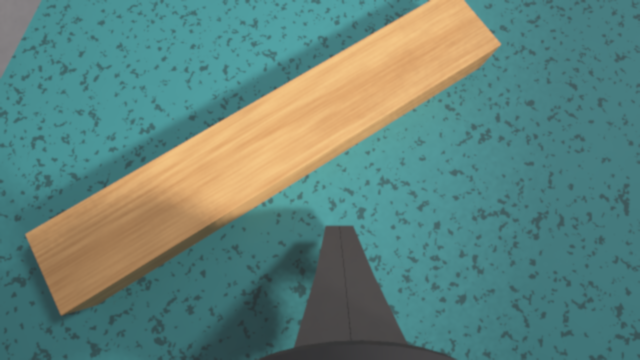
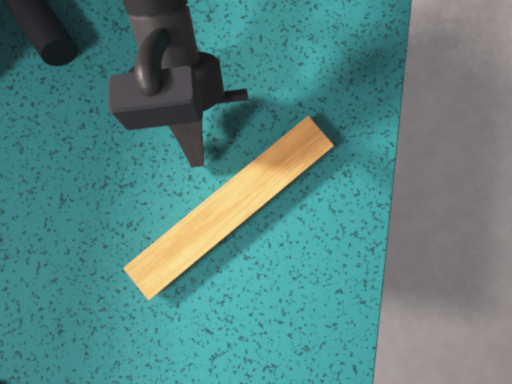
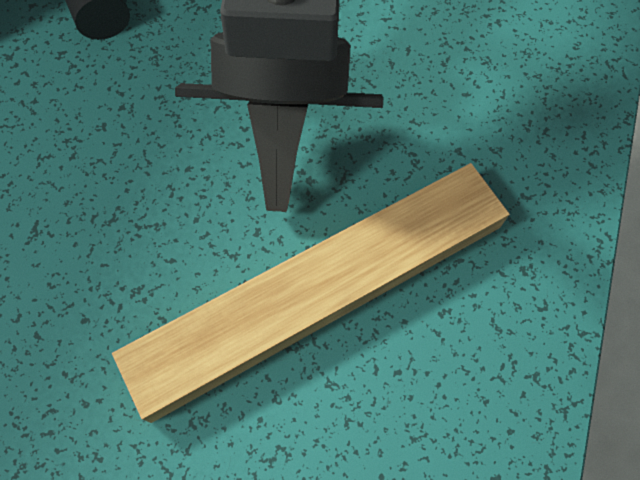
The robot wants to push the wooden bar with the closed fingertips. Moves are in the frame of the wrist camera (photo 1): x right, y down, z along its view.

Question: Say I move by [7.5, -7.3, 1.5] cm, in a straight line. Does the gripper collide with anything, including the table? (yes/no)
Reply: no
